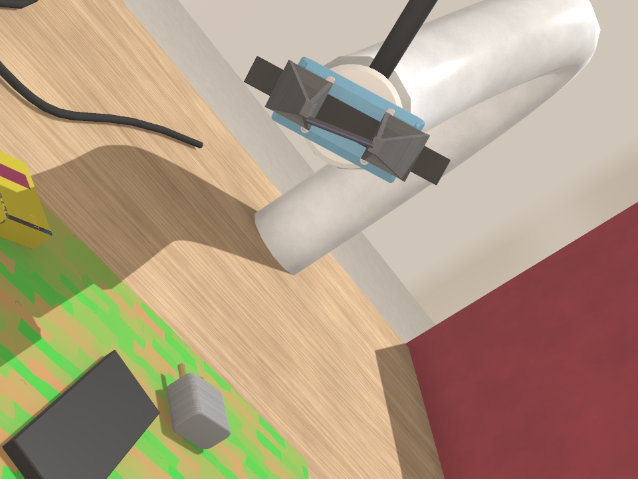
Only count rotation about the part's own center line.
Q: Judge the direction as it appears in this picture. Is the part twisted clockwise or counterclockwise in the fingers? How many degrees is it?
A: 7° counterclockwise
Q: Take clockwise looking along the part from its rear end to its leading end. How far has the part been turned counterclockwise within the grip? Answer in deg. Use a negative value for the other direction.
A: -7
